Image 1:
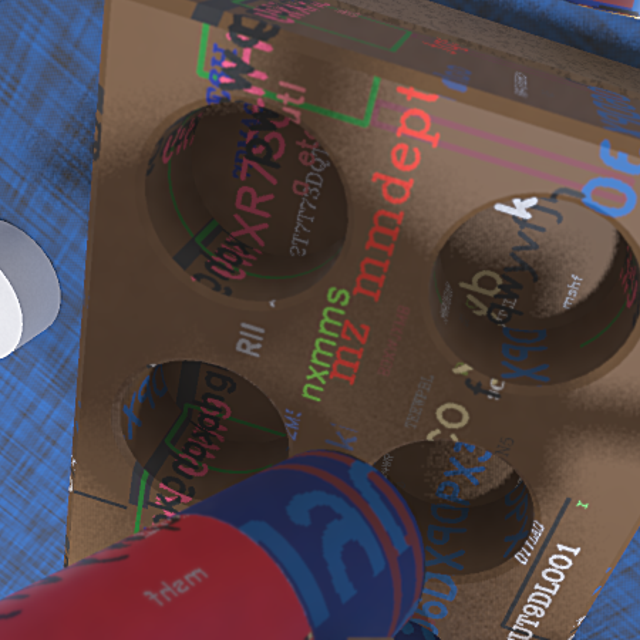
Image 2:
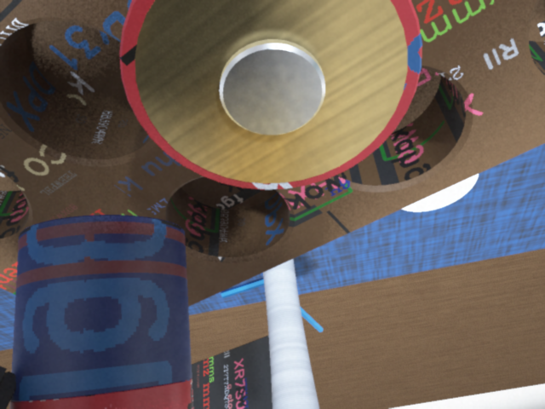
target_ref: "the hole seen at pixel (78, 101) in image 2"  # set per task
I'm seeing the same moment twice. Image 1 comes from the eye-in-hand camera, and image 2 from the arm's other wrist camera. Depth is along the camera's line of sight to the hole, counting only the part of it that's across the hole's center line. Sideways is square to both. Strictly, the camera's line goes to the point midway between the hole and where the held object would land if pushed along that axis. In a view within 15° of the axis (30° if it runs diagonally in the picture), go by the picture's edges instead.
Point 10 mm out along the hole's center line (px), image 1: (438,564)
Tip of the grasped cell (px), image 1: (337,545)
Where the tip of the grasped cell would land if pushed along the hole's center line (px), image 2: (125,167)
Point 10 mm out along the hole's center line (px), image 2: (62,138)
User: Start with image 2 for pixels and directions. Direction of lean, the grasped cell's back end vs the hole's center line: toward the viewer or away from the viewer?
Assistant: Away
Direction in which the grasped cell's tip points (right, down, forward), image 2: [-0.10, -0.95, 0.28]
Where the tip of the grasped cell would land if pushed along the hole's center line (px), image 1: (361,462)
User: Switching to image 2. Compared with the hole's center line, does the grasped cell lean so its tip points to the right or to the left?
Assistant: Left
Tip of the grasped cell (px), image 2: (106,235)
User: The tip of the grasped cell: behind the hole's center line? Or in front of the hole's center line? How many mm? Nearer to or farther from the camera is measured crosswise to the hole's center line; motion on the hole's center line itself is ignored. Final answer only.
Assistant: Behind, 11.1 mm
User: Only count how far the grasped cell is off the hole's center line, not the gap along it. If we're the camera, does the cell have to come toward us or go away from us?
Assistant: toward us
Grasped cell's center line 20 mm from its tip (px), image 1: (239,617)
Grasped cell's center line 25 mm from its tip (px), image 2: (106,393)
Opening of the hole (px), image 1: (444,515)
